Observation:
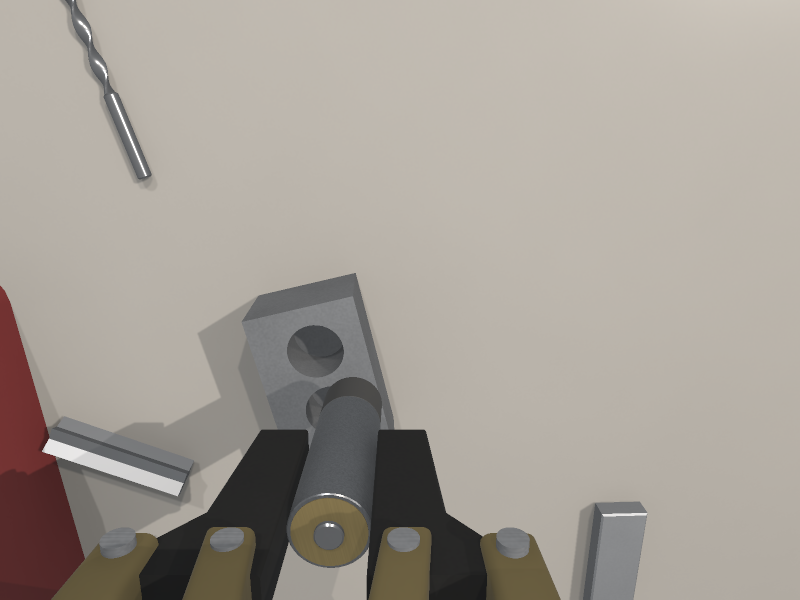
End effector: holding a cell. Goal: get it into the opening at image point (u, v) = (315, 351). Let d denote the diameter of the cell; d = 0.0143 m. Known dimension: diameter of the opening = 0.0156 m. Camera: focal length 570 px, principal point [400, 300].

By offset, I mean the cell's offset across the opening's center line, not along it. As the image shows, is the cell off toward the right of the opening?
Yes
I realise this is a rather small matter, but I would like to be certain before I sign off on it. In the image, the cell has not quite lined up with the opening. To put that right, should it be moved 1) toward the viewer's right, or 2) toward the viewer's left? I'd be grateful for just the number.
2
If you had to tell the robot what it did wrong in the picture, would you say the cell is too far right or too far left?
I'd say it's too far right.
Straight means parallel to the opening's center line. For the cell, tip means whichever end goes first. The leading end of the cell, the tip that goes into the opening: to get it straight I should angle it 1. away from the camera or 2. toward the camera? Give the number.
2
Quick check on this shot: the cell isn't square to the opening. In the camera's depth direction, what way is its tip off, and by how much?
Away from the camera, 3°
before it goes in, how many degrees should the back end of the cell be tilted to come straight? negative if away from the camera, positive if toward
-3°
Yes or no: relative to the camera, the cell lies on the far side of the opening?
Yes
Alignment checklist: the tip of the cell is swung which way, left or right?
right
